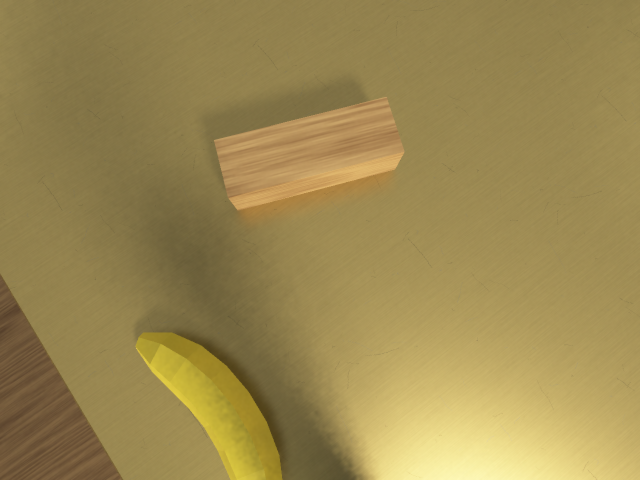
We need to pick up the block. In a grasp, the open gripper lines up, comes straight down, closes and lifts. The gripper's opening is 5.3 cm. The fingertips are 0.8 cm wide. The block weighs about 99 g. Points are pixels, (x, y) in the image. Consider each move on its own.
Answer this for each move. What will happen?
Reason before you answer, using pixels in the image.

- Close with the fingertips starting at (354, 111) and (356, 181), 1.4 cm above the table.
Way in: clear.
The fingers overlap it by 2.0 cm from their tips.
Width at the pads: 4.3 cm
Once gripped, the pads press on it about 15° from head-on.
Weight: about 99 g
Center of mass: (309, 155), 3.4 cm horizontally from the middle of where it's gripped
The pads can hold that.
Answer: It's held firmly, and lifts cleanly.

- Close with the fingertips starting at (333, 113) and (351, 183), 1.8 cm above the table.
Way in: clear.
The fingers overlap it by 1.6 cm from their tips.
Width at the pads: 4.0 cm
Once gripped, the pads press on it head-on.
Weight: about 99 g
Center of mass: (309, 155), 2.4 cm horizontally from the middle of where it's gripped
The pads can hold that.
Answer: It's held firmly, and lifts cleanly.

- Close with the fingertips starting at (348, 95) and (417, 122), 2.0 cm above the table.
Way in: clear.
The fingers overlap it by 1.3 cm from their tips.
They meet a corner or a slope.
That's too steep for friction to hold.
Answer: It slips out as the fingers close.

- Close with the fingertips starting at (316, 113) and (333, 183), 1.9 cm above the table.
Way in: clear.
The fingers overlap it by 1.5 cm from their tips.
Width at the pads: 4.0 cm
Once gripped, the pads press on it head-on.
Weight: about 99 g
Center of mass: (309, 155), 1.2 cm horizontally from the middle of where it's gripped
The pads can hold that.
Answer: It's held firmly, and lifts cleanly.

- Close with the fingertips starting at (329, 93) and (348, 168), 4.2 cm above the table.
Way in: clear.
Between the pads: nothing. They close 0.9 cm short of it.
Answer: The fingers miss it, and close on air.
